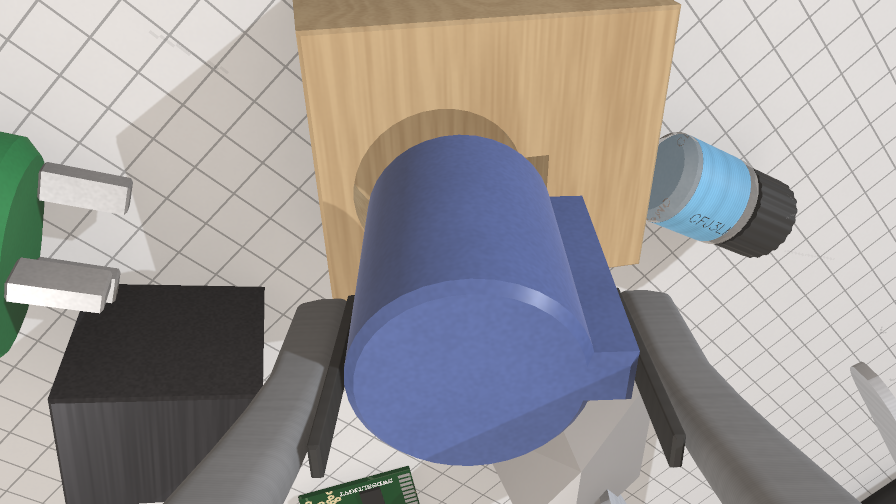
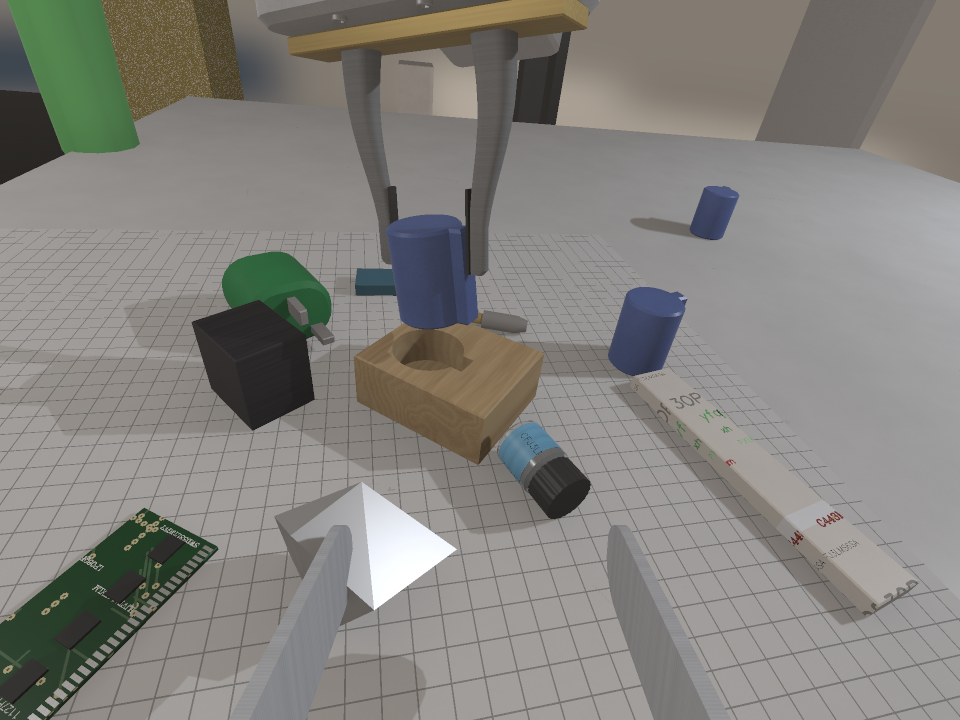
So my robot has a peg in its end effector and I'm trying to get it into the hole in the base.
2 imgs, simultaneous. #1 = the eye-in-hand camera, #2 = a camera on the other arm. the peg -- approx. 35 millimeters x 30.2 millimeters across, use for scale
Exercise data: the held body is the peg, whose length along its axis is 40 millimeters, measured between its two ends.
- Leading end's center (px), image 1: x=459, y=215
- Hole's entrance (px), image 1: x=440, y=190
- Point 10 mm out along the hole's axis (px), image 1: x=451, y=217
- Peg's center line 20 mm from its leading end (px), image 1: x=464, y=287
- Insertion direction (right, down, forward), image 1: [-0.22, -0.54, 0.81]
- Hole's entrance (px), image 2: x=428, y=348
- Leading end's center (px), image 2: x=434, y=315
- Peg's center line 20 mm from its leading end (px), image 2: x=429, y=271
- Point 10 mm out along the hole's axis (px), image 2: x=429, y=330
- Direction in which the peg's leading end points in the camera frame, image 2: [0.06, 0.86, 0.51]
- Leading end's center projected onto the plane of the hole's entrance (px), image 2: x=433, y=345
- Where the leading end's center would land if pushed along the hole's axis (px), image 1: x=440, y=172
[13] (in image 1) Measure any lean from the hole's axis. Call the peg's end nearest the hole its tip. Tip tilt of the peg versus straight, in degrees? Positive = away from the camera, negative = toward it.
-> +4°
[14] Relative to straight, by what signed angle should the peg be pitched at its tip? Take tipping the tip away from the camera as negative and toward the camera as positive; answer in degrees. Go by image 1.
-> +4°
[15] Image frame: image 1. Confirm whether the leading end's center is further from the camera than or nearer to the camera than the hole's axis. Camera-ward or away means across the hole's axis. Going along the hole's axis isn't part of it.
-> Nearer
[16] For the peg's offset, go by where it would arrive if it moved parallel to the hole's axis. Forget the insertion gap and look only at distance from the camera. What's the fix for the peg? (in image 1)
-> Move it away from the camera.
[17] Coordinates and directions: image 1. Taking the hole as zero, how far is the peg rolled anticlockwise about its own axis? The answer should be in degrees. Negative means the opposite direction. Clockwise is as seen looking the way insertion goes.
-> 0
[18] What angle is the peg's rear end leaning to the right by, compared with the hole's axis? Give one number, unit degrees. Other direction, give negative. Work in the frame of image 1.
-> -10
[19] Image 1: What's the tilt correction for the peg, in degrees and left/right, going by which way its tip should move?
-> 10° left
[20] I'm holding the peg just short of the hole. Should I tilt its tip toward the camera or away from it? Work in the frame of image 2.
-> Away from the camera.
